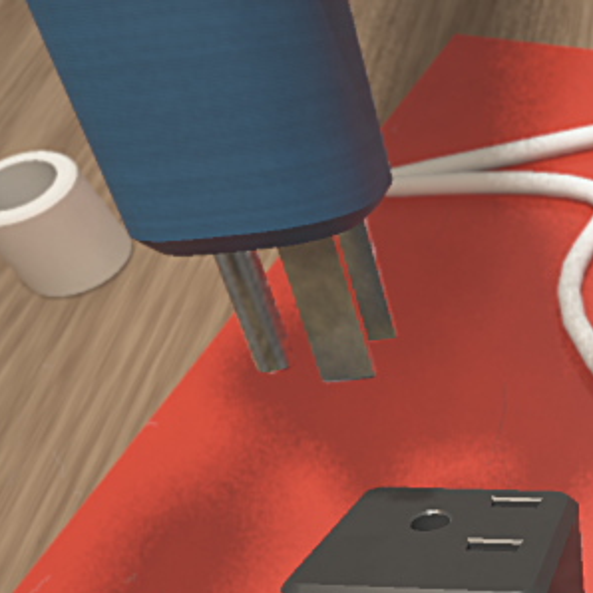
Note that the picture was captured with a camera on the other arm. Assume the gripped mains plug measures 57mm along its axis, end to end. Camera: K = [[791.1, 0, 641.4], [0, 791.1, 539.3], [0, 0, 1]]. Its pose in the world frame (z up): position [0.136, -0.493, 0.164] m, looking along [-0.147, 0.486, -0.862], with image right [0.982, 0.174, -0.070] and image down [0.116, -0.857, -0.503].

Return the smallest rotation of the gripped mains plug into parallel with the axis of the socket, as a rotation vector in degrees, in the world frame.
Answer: [-6, 2, -2]
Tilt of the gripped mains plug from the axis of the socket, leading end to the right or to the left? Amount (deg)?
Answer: 5.1° right
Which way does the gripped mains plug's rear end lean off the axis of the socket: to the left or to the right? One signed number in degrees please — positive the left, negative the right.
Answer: 5.1
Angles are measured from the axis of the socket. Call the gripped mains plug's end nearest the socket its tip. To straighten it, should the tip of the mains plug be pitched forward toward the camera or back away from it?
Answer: The tip should be pitched forward toward the camera.
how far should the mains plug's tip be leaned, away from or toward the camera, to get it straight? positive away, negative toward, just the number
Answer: -3.5°
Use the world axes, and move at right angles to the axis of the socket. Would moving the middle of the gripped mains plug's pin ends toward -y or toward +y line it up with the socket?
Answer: +y
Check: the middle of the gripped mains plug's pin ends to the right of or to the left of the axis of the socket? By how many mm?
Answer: 14.9 mm left
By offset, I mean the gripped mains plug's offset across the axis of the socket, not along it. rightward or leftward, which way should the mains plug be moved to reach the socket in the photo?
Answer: rightward
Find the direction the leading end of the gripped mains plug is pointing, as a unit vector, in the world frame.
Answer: [0.09, -0.41, -0.91]
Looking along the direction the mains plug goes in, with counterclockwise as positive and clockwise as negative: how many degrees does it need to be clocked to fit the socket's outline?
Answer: -8.5°
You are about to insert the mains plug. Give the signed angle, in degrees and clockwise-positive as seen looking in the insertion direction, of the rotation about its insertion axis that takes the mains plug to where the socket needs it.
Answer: +8.5°
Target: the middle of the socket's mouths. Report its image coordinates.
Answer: [469, 521]
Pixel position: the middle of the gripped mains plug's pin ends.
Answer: [323, 363]
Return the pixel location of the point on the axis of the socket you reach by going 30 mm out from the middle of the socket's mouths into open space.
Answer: [438, 311]
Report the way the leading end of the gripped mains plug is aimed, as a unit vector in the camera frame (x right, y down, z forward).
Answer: [0.09, 0.82, 0.57]
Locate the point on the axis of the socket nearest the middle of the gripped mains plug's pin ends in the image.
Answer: [444, 357]
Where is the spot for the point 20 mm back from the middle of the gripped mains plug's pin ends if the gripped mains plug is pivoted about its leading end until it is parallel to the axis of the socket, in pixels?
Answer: [284, 193]
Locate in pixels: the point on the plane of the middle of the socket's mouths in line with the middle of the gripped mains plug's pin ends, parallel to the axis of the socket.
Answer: [361, 528]
